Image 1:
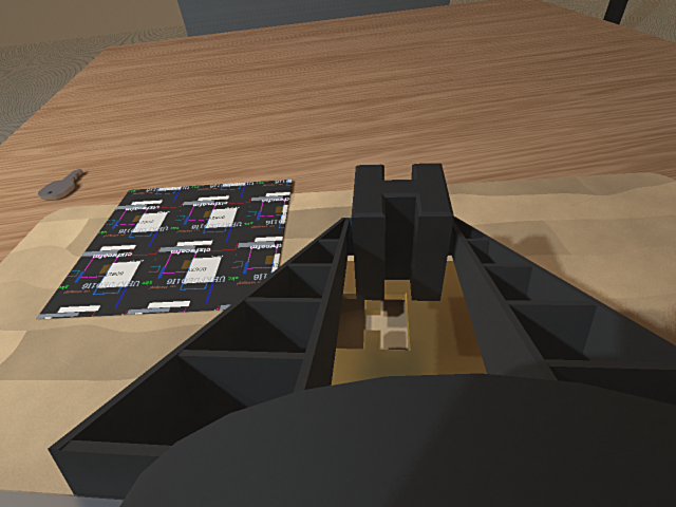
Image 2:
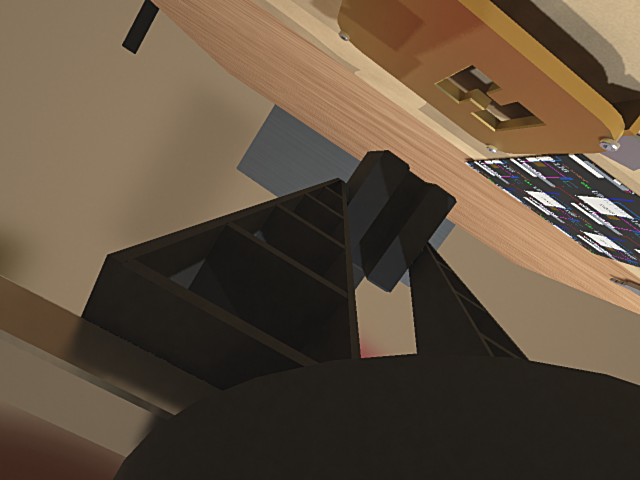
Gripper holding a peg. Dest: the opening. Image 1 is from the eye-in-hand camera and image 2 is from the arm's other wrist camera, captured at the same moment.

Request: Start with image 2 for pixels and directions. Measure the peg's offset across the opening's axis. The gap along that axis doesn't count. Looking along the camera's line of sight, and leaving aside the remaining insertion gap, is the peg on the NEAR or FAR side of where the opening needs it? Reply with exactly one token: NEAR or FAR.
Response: NEAR
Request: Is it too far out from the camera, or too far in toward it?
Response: Too far in toward the camera, 8.5 mm.
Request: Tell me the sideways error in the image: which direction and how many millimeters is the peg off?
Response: Left, 8.1 mm
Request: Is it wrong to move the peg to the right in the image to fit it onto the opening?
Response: No
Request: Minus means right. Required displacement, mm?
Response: -8.1 mm
